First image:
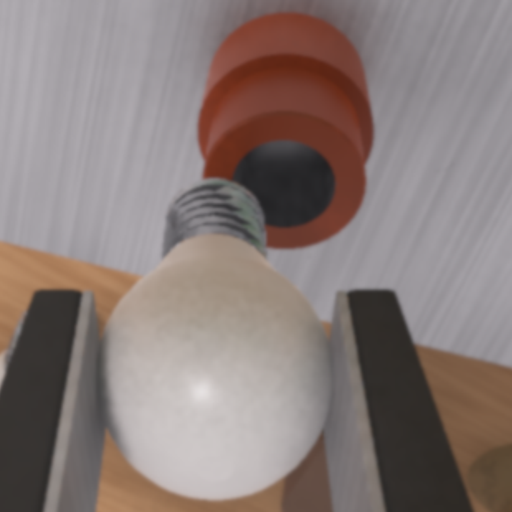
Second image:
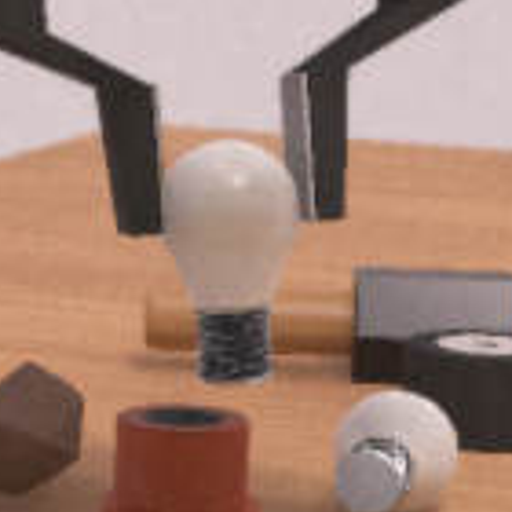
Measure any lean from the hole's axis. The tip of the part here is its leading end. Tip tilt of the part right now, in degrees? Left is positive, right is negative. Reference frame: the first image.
+5°
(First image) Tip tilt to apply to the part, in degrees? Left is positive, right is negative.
-5°
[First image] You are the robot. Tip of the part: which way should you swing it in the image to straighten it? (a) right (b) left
a
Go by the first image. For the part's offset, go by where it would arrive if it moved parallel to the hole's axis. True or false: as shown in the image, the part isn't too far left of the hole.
False
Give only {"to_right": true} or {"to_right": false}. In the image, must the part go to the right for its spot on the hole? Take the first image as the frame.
{"to_right": true}
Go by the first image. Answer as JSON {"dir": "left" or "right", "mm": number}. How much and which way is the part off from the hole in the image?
{"dir": "left", "mm": 8}
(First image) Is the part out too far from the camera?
Yes
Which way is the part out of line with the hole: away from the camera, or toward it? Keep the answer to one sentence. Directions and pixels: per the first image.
It is out of line away from the camera.
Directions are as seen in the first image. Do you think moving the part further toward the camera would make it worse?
No
